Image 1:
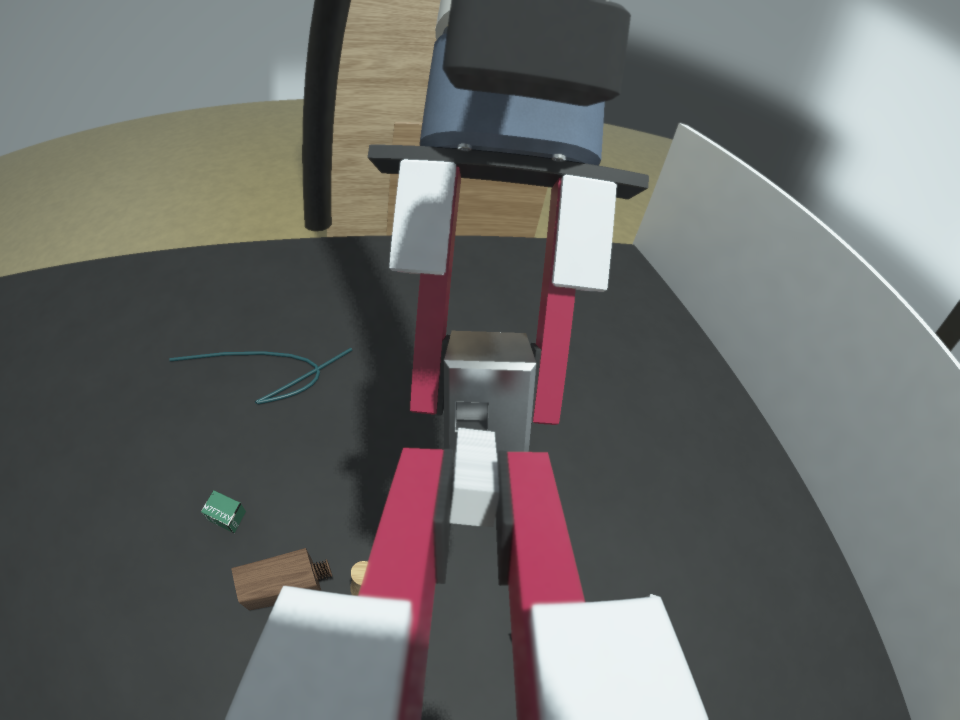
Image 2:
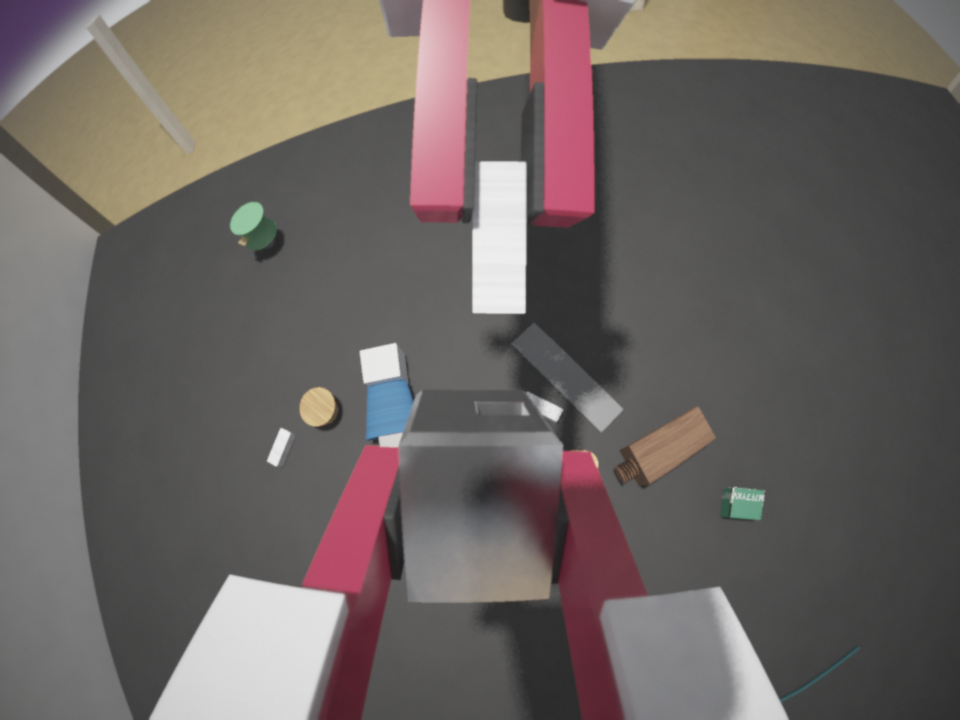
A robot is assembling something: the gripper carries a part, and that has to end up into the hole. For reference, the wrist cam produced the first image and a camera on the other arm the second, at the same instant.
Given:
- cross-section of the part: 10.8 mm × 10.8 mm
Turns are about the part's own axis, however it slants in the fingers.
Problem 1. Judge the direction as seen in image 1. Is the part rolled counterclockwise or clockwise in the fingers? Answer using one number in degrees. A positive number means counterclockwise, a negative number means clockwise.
-6
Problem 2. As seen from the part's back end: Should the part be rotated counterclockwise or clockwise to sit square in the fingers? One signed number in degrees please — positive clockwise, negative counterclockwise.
-6
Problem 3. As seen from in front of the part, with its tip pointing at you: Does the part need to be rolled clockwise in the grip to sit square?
yes
